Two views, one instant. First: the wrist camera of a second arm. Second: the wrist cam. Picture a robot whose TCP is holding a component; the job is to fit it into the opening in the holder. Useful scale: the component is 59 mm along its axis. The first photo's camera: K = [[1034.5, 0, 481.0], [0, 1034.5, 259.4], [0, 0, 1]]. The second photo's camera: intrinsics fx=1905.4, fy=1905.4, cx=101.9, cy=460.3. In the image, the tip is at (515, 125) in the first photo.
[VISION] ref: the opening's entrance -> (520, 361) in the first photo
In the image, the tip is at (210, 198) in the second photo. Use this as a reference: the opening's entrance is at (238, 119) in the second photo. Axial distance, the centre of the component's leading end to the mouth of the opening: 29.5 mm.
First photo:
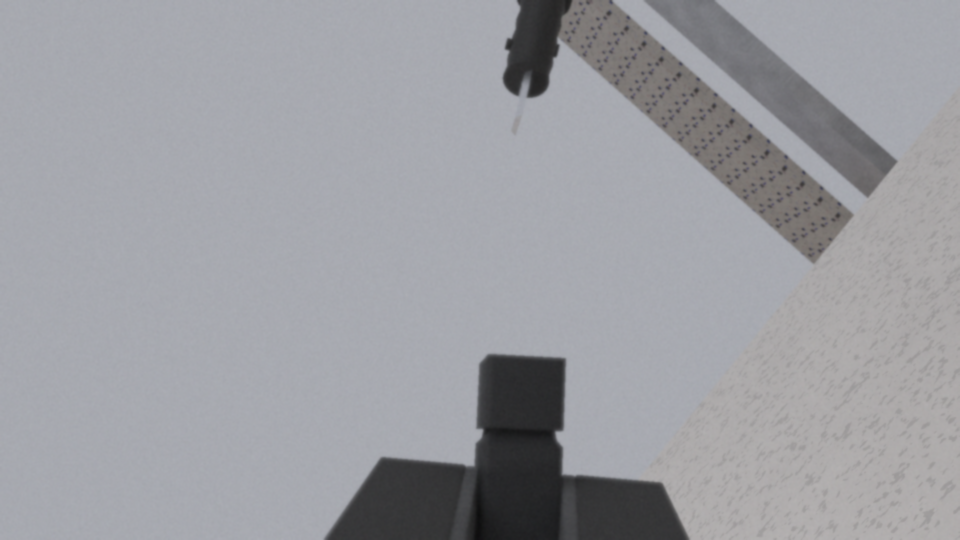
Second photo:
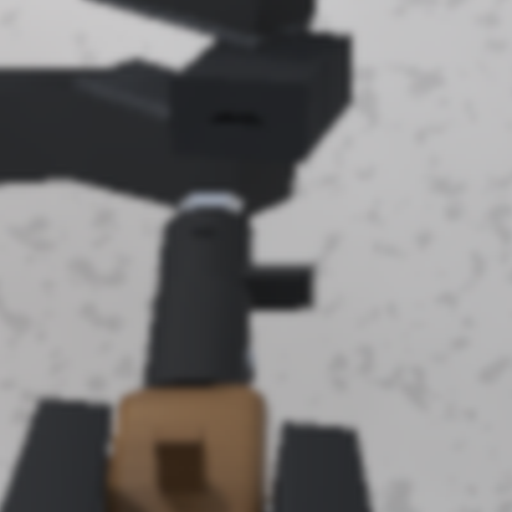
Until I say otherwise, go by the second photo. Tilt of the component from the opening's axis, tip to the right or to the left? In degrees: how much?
Left, 14 degrees
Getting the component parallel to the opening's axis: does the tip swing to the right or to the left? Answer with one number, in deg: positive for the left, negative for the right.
-14
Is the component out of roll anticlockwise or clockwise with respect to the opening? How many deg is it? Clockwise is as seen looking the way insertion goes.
Anticlockwise, 2 degrees
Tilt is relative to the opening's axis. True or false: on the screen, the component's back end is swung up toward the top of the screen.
False
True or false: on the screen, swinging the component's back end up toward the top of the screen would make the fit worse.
False
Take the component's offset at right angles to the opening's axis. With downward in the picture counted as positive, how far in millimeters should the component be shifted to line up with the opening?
+1.3 mm
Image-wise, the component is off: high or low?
High
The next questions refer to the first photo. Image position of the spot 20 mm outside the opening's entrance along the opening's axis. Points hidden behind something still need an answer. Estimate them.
(527, 190)
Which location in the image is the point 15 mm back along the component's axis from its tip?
(537, 28)
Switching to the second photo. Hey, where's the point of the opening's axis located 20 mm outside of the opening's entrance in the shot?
(183, 175)
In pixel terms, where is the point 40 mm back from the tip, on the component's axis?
(190, 462)
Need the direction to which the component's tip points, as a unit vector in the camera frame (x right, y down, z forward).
[0.08, -0.58, 0.81]
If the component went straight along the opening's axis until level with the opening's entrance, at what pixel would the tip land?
(289, 111)
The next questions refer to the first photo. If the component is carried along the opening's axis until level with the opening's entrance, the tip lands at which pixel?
(505, 364)
